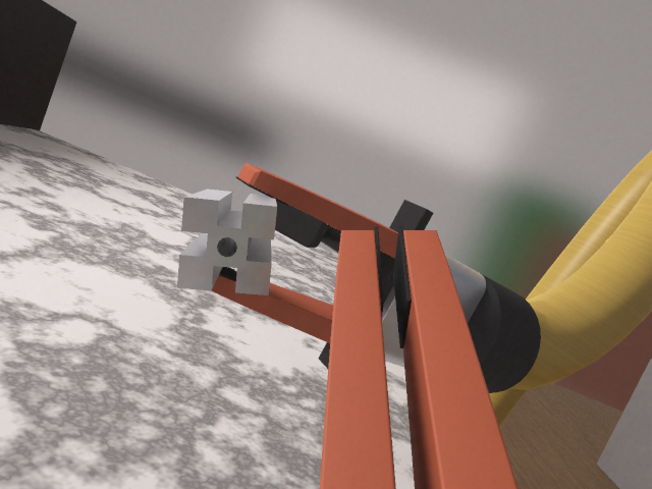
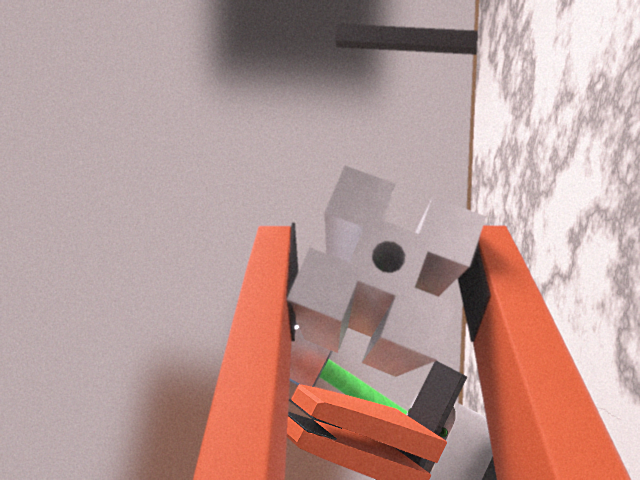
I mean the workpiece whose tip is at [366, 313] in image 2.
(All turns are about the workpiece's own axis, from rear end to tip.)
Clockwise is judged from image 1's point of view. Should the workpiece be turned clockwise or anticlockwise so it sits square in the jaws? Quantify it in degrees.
clockwise, 22 degrees
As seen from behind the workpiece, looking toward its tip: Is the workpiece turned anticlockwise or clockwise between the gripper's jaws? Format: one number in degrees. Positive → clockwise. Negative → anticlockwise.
+22
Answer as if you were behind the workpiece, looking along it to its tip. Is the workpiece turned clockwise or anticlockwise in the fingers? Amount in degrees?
clockwise, 22 degrees
